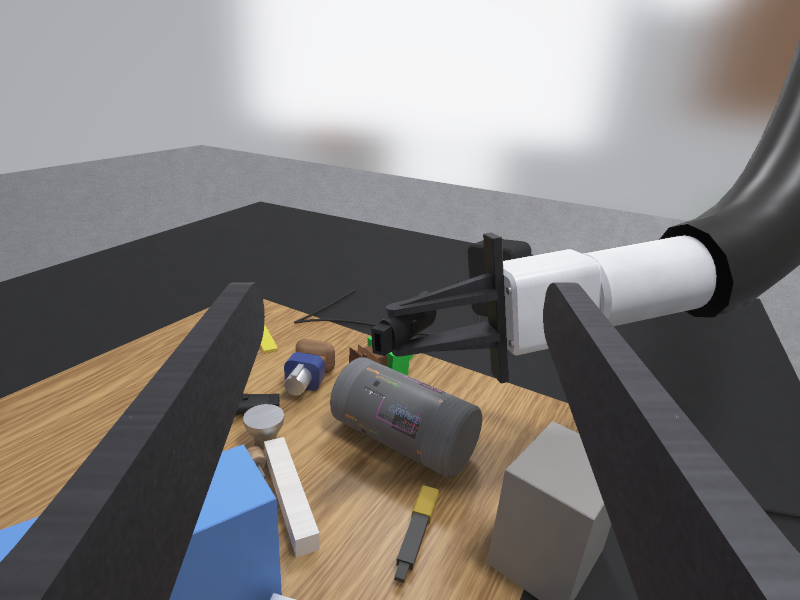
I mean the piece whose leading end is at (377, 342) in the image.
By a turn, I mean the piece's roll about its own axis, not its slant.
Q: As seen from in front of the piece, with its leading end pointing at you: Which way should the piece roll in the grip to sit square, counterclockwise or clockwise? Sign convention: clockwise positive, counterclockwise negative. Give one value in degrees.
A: -4
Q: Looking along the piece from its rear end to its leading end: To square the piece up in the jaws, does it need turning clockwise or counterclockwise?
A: clockwise
